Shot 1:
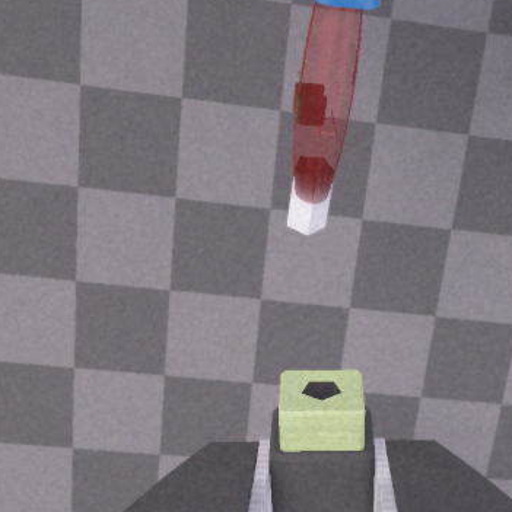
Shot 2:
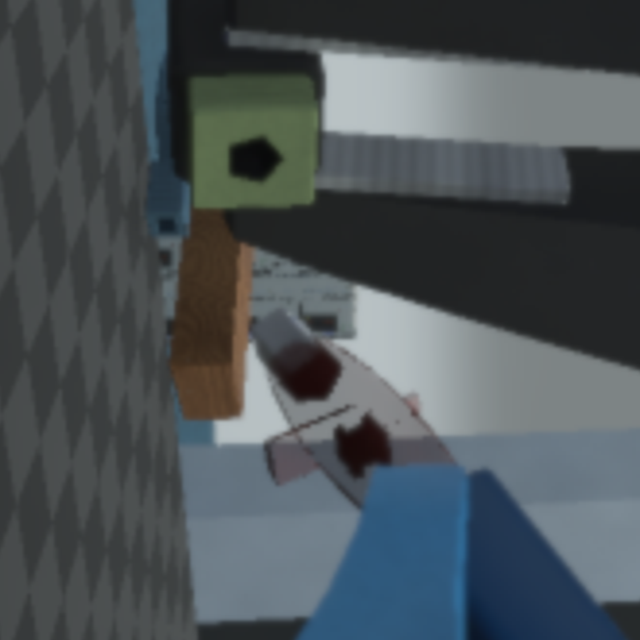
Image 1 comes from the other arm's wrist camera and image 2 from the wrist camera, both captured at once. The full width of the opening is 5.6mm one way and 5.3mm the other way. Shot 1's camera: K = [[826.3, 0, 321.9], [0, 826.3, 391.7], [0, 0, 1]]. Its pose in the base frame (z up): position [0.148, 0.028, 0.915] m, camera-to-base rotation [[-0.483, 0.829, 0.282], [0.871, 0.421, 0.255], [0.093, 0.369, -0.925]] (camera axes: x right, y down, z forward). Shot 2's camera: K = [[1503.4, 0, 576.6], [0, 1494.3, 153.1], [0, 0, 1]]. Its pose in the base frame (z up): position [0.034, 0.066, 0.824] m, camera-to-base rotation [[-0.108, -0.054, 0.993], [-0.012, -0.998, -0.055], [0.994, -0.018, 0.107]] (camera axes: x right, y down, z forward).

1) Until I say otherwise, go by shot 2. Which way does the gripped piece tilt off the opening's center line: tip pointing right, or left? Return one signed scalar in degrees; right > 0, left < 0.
-19
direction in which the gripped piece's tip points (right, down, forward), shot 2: [-0.55, -0.38, 0.74]
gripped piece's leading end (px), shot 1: (305, 223)
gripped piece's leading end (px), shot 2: (275, 331)
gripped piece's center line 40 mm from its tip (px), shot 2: (527, 620)
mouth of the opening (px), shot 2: (253, 159)
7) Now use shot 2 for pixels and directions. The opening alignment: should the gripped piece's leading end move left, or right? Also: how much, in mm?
0 mm
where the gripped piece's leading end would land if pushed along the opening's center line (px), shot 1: (308, 389)
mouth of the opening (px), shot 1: (321, 389)
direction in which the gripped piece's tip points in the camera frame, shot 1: [-0.14, 0.65, 0.75]
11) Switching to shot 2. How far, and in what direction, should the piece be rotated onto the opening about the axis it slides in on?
8 degrees clockwise
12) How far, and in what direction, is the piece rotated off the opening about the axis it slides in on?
8 degrees counterclockwise
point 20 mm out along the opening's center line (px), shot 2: (271, 286)
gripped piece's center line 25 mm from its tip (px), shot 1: (336, 24)
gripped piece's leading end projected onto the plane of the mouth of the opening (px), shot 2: (253, 175)
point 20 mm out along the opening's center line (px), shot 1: (320, 253)
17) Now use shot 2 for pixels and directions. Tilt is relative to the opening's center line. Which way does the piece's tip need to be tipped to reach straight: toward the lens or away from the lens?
Toward the lens, by 6°.
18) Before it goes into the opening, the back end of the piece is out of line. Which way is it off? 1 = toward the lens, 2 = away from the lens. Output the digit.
1
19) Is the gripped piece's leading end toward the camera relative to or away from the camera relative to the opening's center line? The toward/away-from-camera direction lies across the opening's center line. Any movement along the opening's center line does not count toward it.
away
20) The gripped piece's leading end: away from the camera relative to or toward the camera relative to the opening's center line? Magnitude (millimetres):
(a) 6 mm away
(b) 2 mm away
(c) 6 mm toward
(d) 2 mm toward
b
